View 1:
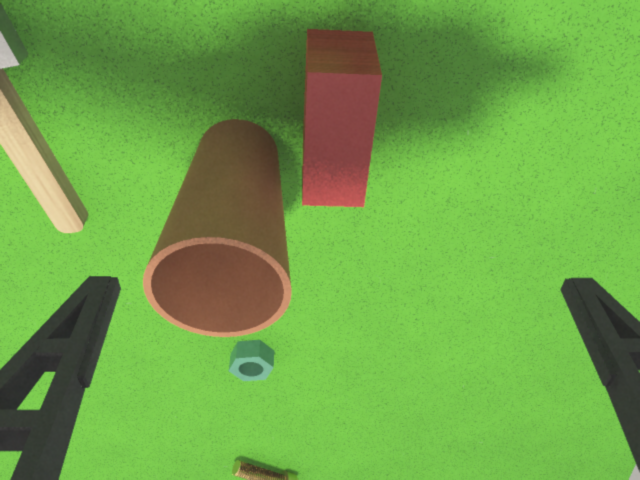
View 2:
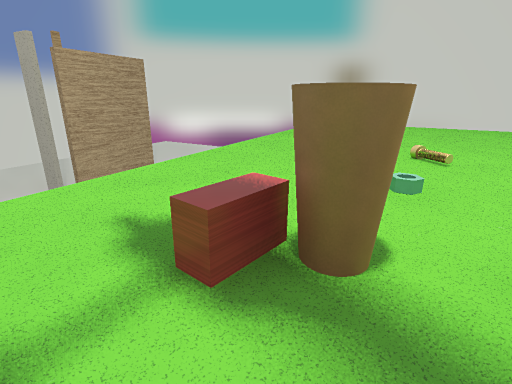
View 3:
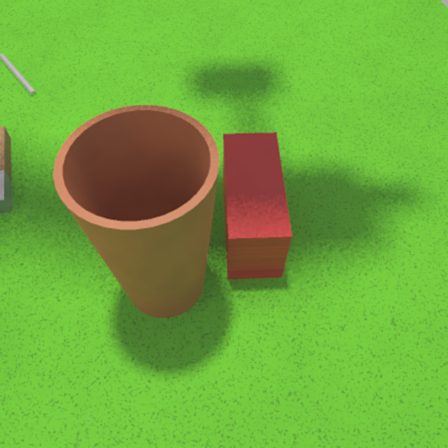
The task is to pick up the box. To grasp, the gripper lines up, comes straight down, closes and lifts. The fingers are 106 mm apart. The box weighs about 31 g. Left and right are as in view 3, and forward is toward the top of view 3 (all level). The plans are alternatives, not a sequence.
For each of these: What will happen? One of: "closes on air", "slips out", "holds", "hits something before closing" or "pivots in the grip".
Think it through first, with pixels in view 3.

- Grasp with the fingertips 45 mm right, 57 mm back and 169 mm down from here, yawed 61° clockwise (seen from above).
Open fingertips: (256, 153) and (366, 270)
Their height above the table: 24 mm
Way in: clear.
The fingers overlap it by 24 mm from their tips.
They meet a corner or a slope.
That's too steep for friction to hold.
Answer: slips out

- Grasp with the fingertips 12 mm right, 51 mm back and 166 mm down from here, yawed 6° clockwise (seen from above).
Open fingertips: (168, 192) and (339, 198)
Their height above the table: 27 mm
Way in: clear.
The fingers overlap it by 21 mm from their tips.
Width at the pads: 33 mm
Once gripped, the pads press on it head-on.
Weight: about 31 g
Center of mass: (252, 205), 5 mm horizontally from the middle of where it's gripped
The pads can hold that.
Answer: holds

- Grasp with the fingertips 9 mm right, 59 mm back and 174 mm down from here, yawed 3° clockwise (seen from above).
Open fingertips: (162, 213) and (331, 211)
Their height above the table: 19 mm
Way in: a finger hits the cup at (136, 105).
Answer: hits something before closing

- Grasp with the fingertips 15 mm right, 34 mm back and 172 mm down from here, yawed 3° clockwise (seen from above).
Open fingertips: (174, 180) and (336, 178)
Their height above the table: 22 mm
Way in: clear.
The fingers overlap it by 27 mm from their tips.
Width at the pads: 33 mm
Once gripped, the pads press on it head-on.
Weight: about 31 g
Center of mass: (252, 205), 23 mm horizontally from the middle of where it's gripped
The pads can hold that.
Answer: holds

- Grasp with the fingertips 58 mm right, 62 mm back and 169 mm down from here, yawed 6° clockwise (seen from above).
Open fingertips: (242, 209) and (416, 214)
Their height above the table: 25 mm
Way in: a finger hits the box at (243, 183).
Answer: hits something before closing
